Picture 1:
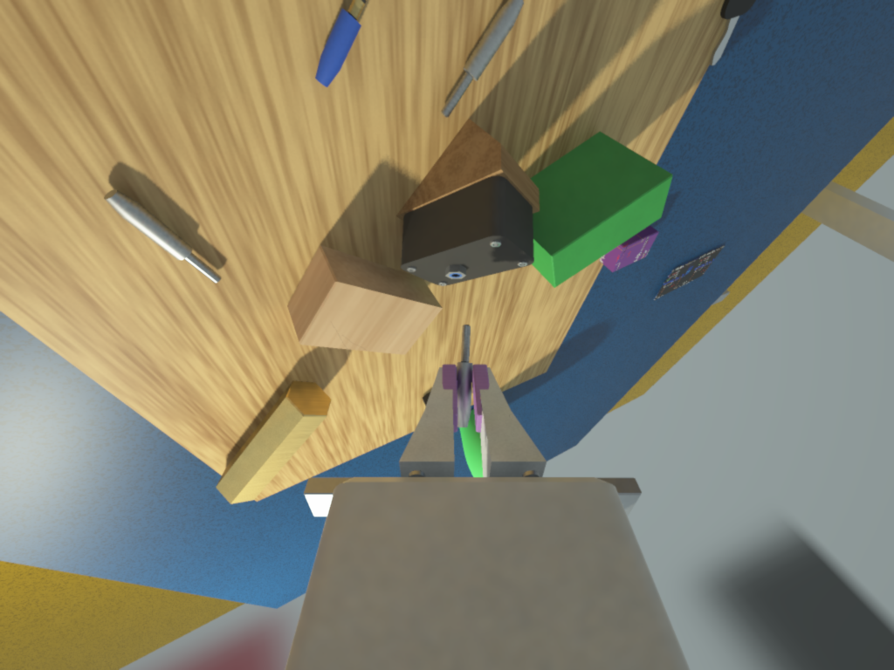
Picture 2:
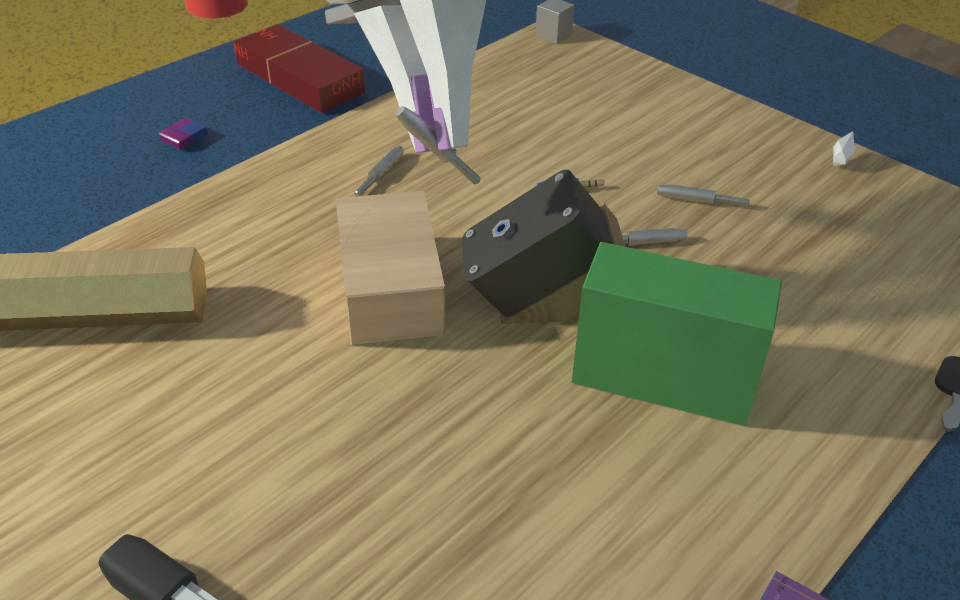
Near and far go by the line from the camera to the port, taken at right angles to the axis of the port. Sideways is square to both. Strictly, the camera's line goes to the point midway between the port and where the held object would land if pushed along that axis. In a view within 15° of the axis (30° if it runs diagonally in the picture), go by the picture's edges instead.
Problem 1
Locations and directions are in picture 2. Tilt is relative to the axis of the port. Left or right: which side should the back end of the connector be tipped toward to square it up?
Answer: Right
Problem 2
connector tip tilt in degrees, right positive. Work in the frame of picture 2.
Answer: 4.5
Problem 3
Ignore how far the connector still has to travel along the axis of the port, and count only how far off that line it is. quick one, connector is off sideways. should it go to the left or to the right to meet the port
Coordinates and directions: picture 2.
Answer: to the left
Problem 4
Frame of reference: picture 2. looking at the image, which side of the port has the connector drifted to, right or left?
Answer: right
